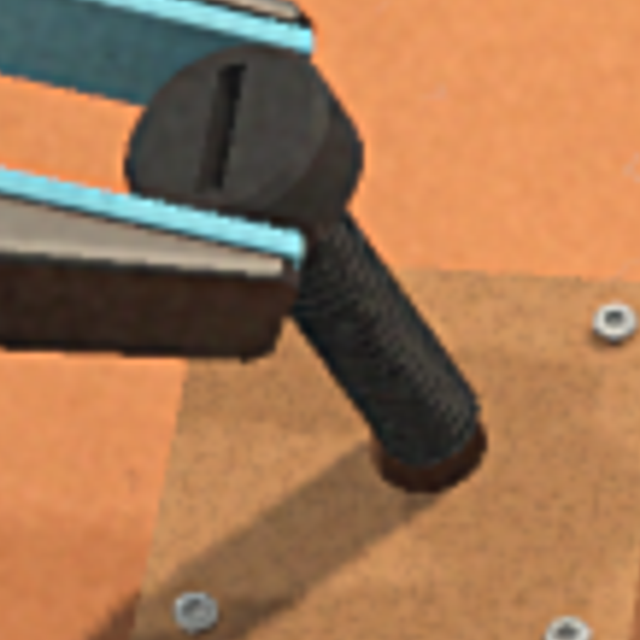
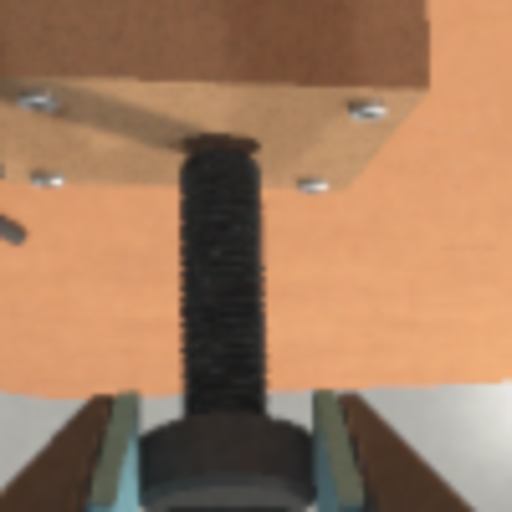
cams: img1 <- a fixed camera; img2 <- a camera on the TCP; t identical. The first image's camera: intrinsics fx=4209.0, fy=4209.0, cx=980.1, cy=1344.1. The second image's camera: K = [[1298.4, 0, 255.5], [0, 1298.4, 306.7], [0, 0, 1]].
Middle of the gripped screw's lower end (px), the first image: (433, 424)
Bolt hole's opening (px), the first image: (427, 444)
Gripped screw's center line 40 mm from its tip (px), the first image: (233, 144)
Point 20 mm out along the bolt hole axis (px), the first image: (396, 307)
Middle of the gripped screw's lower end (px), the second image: (219, 167)
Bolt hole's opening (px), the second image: (215, 146)
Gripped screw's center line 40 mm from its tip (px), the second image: (227, 490)
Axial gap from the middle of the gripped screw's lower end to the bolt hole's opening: 2 mm
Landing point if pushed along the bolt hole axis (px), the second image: (219, 148)
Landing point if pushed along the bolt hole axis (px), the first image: (436, 440)
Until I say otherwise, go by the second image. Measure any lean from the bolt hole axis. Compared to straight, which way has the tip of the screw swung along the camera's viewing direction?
Away from the camera
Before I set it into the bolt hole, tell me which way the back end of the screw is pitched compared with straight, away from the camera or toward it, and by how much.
Toward the camera by 16.8°
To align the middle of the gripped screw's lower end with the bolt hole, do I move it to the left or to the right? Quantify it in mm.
0 mm
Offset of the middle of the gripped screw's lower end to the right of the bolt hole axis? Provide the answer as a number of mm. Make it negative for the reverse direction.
0
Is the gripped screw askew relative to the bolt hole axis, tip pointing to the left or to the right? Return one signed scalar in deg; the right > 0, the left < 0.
-0.8
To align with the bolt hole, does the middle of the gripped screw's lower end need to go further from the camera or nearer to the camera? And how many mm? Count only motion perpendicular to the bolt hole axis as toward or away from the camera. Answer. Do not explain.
Nearer, 1 mm
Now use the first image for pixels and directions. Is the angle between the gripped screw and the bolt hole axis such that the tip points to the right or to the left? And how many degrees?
Right, 16.2 deg
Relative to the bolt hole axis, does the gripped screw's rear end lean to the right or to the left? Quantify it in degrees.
Left, 16.2 deg
